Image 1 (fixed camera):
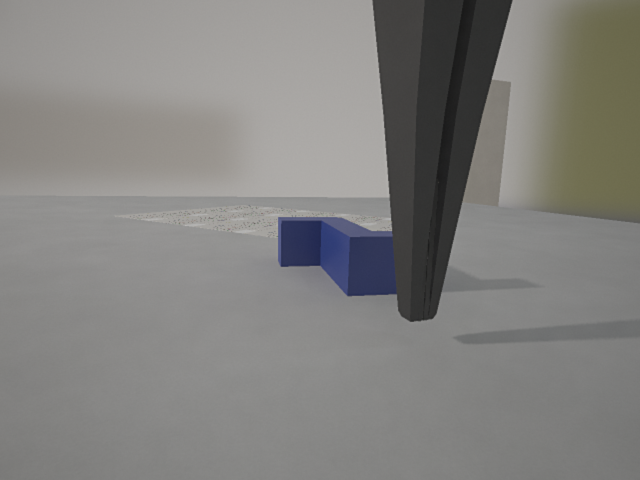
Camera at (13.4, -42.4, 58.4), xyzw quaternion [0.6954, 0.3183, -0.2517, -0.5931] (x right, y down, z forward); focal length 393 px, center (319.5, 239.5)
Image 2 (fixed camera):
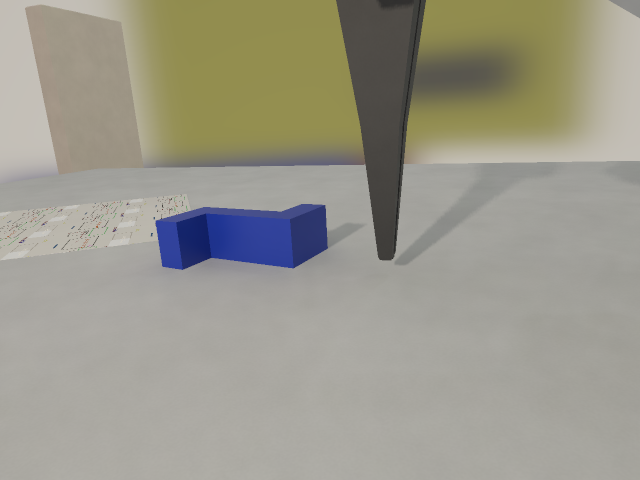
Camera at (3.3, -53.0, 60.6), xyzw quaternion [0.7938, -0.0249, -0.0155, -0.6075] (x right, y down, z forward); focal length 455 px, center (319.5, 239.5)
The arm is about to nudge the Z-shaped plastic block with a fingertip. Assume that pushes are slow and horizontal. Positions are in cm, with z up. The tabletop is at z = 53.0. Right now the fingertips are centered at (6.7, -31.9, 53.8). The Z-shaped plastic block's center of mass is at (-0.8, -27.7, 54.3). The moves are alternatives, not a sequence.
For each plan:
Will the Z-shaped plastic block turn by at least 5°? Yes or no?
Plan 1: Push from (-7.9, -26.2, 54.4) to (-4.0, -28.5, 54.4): Yes
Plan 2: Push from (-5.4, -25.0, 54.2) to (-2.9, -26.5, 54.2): No
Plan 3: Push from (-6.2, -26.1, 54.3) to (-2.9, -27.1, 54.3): No
